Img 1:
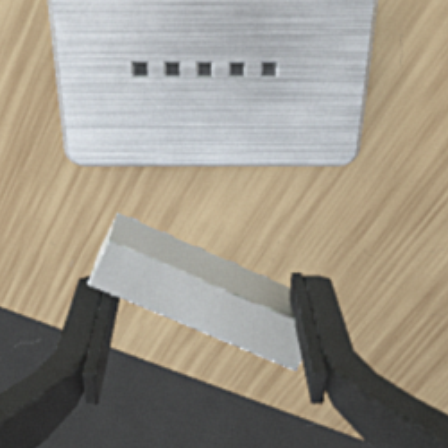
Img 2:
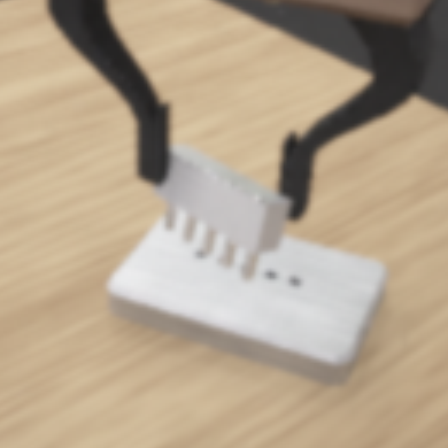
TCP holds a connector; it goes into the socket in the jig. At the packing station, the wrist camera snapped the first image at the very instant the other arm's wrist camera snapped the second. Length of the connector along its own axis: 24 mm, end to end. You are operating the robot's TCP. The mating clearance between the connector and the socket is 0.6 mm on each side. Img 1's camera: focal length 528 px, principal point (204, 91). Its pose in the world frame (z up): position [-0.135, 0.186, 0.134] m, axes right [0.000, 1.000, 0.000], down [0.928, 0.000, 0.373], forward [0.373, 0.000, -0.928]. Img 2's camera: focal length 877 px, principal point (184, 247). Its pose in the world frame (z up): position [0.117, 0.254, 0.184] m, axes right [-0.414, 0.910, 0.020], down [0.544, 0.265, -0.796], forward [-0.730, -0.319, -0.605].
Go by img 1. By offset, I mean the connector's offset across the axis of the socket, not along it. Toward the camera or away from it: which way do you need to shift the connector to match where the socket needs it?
Toward
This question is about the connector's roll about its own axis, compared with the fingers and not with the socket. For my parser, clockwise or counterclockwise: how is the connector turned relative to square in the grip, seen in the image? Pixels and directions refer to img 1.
clockwise
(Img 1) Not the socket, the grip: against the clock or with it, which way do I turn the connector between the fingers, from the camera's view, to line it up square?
against
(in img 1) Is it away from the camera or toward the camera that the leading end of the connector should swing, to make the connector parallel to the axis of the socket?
Toward
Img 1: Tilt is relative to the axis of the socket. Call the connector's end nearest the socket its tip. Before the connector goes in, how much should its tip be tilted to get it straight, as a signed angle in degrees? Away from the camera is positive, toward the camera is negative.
-16°
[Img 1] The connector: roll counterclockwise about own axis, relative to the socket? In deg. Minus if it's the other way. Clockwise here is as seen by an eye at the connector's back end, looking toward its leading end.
-26
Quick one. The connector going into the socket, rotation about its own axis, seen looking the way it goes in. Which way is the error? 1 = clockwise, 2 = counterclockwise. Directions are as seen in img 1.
1
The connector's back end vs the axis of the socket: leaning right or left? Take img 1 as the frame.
Right
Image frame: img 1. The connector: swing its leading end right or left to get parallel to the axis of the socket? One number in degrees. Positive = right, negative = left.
3
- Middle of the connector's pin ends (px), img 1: (198, 252)
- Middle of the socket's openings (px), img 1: (204, 69)
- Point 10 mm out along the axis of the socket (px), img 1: (204, 84)
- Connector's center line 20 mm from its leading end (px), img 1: (203, 297)
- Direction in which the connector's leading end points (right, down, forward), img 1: [-0.06, -0.11, 0.99]
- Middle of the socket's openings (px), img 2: (247, 267)
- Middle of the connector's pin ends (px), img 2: (206, 253)
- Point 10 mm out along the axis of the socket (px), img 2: (249, 242)
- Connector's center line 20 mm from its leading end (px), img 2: (220, 185)
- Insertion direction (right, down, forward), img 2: [-0.02, 0.80, 0.60]
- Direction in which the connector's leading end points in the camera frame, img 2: [-0.18, 0.90, 0.40]
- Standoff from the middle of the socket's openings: 28 mm
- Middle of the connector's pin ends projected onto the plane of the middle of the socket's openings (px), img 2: (202, 329)
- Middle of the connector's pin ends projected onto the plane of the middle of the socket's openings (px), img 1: (199, 184)
